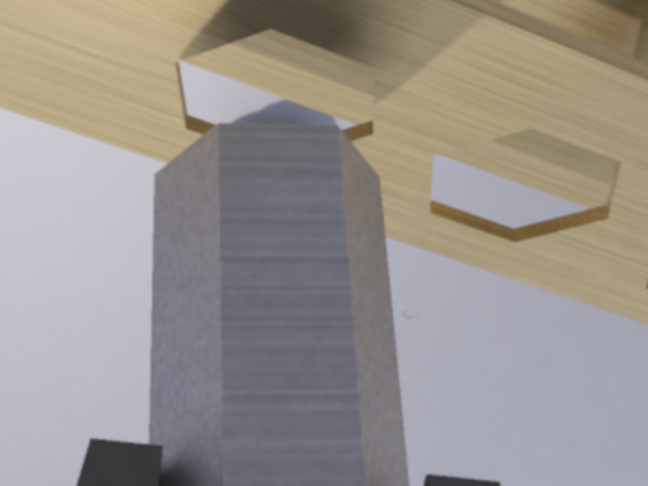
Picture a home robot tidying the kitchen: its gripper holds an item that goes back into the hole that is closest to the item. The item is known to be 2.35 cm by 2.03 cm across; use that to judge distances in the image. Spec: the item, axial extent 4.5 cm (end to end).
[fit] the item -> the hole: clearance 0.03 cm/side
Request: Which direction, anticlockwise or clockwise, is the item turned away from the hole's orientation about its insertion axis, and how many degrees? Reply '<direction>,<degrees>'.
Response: anticlockwise,21.3
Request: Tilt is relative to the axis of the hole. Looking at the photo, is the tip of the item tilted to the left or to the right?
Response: To the left.
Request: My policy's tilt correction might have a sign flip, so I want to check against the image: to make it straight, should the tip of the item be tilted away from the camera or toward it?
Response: The tip should be tilted away from the camera.
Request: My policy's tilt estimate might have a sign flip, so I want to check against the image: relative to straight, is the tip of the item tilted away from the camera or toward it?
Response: The tip is tilted toward the camera.
